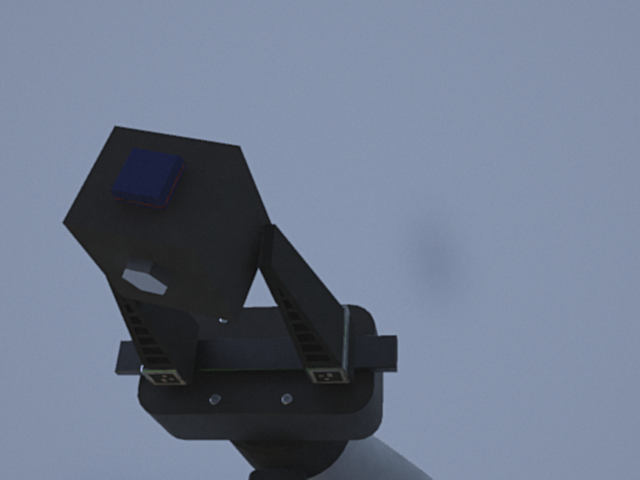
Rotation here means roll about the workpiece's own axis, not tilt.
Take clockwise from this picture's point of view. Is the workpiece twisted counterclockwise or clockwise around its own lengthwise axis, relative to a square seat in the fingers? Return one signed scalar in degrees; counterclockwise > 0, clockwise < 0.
-15

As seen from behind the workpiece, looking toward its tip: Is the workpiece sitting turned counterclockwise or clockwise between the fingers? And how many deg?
Counterclockwise, 15°

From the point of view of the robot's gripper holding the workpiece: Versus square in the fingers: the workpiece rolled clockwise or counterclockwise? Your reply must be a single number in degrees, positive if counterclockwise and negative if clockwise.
15

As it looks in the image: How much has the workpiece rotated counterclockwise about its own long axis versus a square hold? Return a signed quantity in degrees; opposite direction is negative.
-15
